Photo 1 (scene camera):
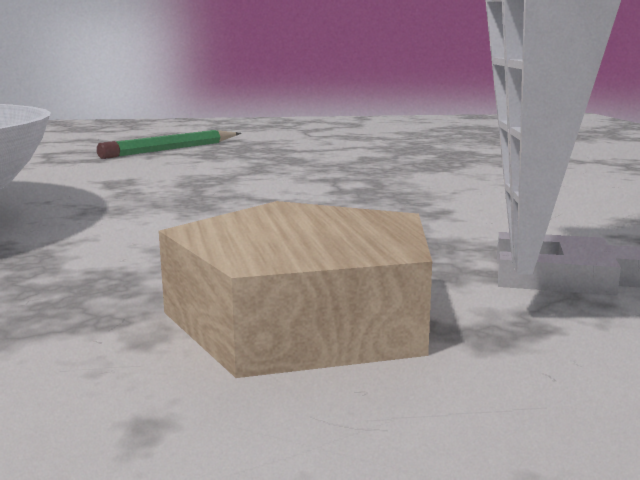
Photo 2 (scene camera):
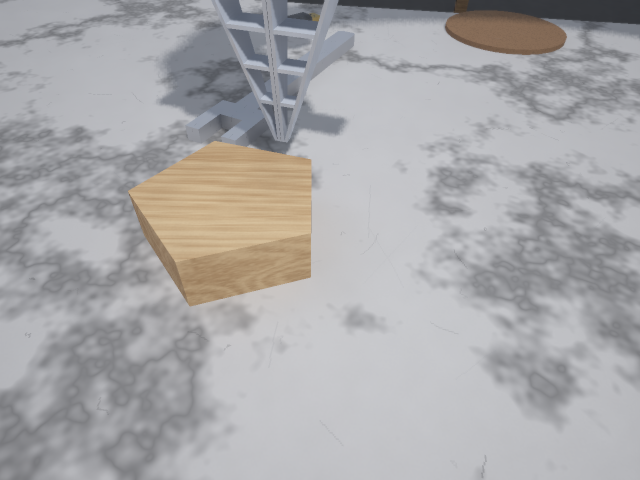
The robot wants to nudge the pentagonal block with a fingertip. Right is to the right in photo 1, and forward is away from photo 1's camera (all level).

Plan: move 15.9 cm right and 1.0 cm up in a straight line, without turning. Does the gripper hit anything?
No
